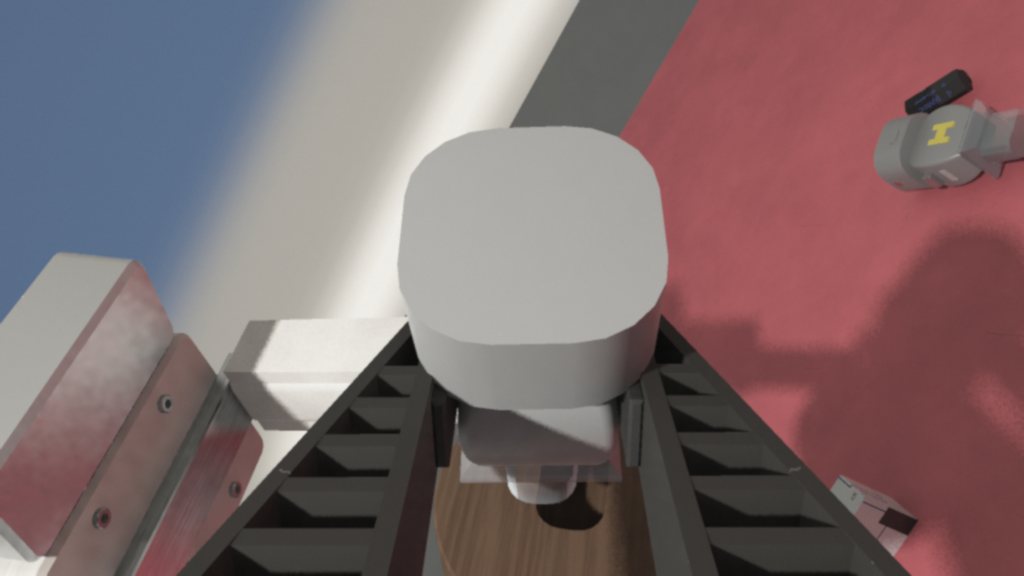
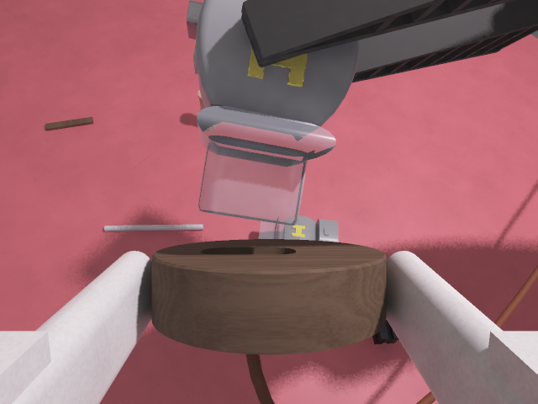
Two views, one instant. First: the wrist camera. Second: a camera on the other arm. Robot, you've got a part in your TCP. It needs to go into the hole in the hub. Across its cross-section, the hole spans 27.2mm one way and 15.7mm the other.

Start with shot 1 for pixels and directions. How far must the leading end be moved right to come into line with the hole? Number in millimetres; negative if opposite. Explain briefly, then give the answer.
Leading end at (541, 448), hole at (574, 476)
Gap along the axis ≈ 10.0 mm
Pushed straight in, it lands at (541, 472)
Its miss has a component of 32.5 px left
Scale that way ≈ 4.3 px/mm
Offset = 32.5 / 4.3 = 7.6 mm
Answer: 7.6
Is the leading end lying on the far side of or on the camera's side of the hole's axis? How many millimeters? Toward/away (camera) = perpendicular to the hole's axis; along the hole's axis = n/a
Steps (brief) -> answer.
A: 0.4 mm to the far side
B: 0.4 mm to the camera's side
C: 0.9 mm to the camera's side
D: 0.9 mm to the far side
Shot 1: leading end at (541, 448), hole at (574, 476)
Shot 2: leading end at (247, 217), hole at (248, 250)
Let g be the gap along the axis, d the offset away from shot 1's camera, and s the offset to the right in shot 1
s ≈ -7.6 mm
In shot 1 it looks 5.7 mm out along the axis: 0.52 g + 0.85 d + 0.03 s = 5.7
In shot 2 it looks 8.9 mm out along the axis: 0.99 g - 0.01 d + 0.13 s = 8.9
Solving: g = 10.0 mm, d = 0.9 mm
Answer: D
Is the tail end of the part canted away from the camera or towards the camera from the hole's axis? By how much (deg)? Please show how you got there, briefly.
If it were straight, the part would be seen about 33° from end-on
It's seen about 24° from end-on
Its tail end leans 33 - 24 = 9° towards the camera, so its leading end points away from the camera
Answer: towards, 9°
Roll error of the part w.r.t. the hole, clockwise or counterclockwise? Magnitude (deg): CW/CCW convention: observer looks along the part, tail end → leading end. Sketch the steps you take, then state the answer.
Across its leading end, its midline runs from (509, 448) to (573, 447)
Matched to the hole, that would run from (509, 444) to (573, 452)
So it's rolled about 9° counterclockwise
Answer: counterclockwise, 9°
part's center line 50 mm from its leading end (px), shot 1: (536, 330)
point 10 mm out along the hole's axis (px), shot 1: (575, 452)
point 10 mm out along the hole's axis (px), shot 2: (248, 216)
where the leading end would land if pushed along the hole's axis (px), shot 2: (247, 254)
